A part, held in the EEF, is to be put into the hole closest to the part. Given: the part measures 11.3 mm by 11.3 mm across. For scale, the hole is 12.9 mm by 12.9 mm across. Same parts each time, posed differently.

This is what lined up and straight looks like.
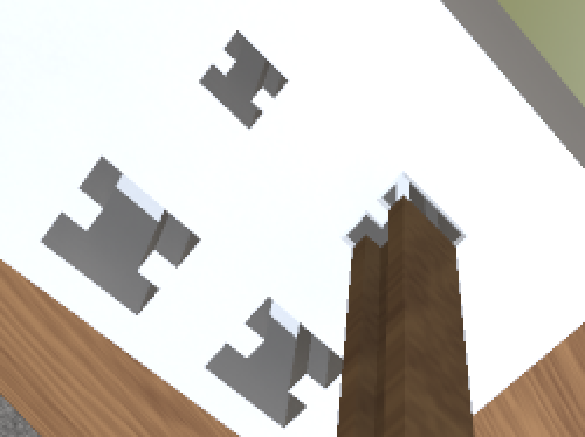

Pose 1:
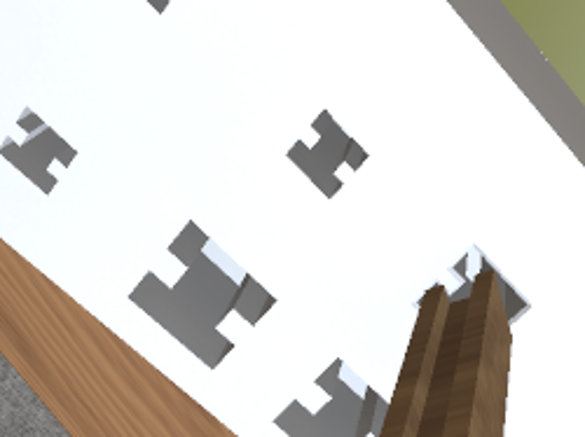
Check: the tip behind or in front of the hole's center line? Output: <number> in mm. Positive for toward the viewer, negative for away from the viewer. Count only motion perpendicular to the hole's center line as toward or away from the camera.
-0.4
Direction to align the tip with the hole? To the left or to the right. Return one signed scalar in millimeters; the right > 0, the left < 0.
0.2

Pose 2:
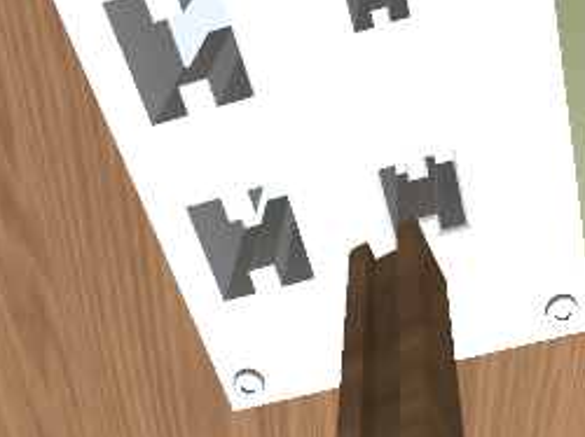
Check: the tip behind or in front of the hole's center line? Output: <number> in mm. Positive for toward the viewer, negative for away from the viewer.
-0.9
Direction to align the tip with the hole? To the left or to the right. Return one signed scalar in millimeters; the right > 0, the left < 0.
4.3

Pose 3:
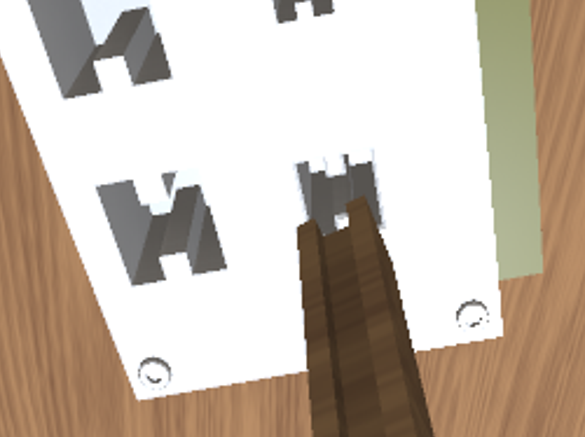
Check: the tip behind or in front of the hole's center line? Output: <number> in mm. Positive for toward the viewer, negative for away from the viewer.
2.0
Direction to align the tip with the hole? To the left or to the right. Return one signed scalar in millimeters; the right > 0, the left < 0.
-0.2

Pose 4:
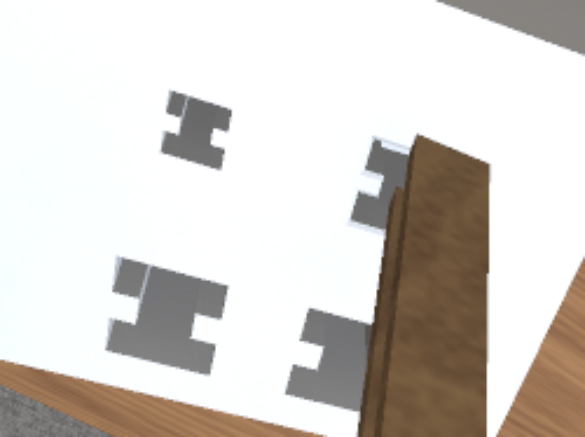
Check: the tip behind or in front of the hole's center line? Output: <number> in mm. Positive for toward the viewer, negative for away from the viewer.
3.6
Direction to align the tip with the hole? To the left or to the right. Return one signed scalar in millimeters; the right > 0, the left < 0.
-5.8
